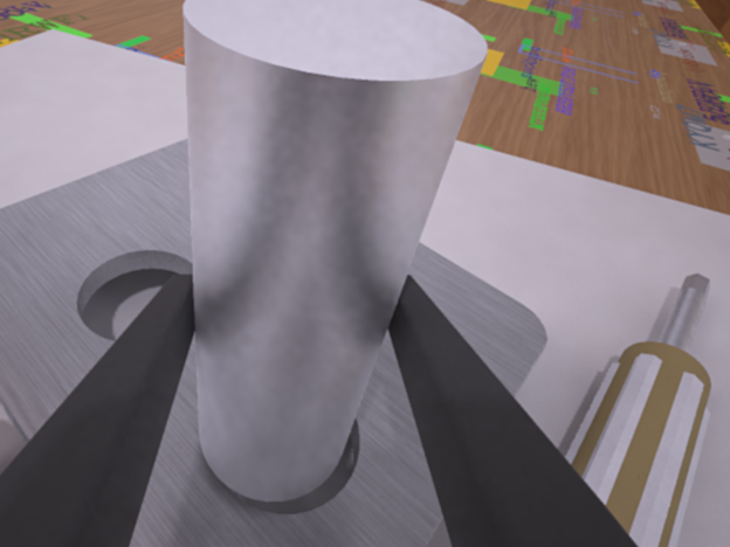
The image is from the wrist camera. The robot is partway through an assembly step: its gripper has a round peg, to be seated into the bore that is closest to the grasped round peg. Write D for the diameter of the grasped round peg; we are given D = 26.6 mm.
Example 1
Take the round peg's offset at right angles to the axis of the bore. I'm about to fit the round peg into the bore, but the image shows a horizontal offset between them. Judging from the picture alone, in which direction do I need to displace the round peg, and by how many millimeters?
Right, 2.4 mm.
